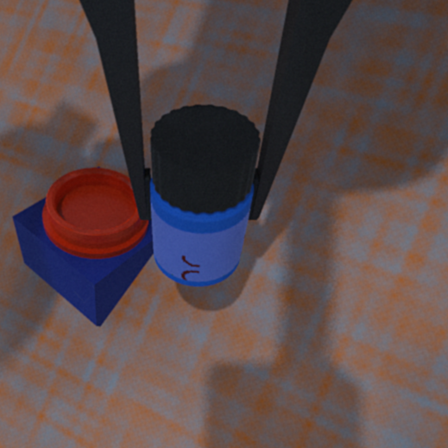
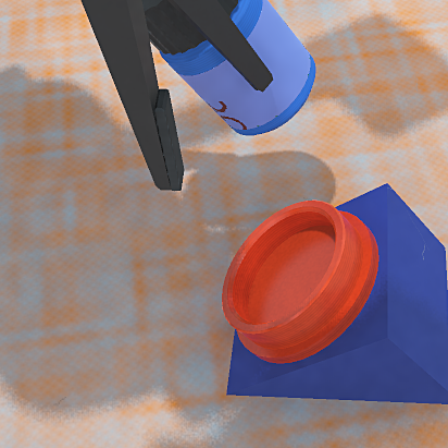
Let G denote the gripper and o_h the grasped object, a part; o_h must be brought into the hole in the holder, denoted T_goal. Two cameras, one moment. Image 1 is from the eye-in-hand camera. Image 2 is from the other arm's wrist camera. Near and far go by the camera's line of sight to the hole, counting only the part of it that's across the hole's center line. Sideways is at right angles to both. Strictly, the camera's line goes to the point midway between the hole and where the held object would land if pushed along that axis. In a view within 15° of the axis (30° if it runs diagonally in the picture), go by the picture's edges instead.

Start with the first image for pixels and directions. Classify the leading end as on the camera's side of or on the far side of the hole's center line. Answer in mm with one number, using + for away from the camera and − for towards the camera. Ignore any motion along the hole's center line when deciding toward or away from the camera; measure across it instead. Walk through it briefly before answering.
The first image: leading end at [196, 255], hole at [96, 198]
The second image: leading end at [275, 96], hole at [279, 263]
Let g be the gap along the axis, d the offset away from the first image's camera, and s the offset to the right in the first image
s ≈ 33.7 mm
In the first image it looks -16.7 mm out along the axis: 0.73 g + 0.67 d - 0.1 s = -16.7
In the second image it looks -29.7 mm across the axis (down is positive): 1.0 d - 0.01 s = -29.7
Solving: g = 8.7 mm, d = -29.4 mm
So: -29.4

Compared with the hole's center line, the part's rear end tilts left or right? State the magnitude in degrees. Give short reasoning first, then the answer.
Leading end at [196, 255]
30 mm back along its center line: [202, 175]
If it were straight, that would be at [217, 176]
The difference has a component of 14.8 px left
At about 4.12 px/mm, that's 14.8 / 4.12 = 3.6 mm
Its rear end leans asin(3.6 / 30) = 7° that way, so its leading end points right
So: Left, 7°

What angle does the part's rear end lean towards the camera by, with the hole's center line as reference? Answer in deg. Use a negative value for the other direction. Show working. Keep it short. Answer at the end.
If it were straight, the part would be seen about 41° from end-on
It's seen about 40° from end-on
Its rear end leans 41 - 40 = 1° towards the camera, so its leading end points away from the camera
So: +1

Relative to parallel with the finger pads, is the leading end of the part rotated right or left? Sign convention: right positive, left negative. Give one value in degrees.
0
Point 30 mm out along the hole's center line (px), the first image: [93, 121]
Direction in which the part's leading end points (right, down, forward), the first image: [0.00, 0.59, 0.81]
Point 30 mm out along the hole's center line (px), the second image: [183, 180]
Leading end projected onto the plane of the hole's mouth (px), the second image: [298, 121]
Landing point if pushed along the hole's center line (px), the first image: [191, 274]
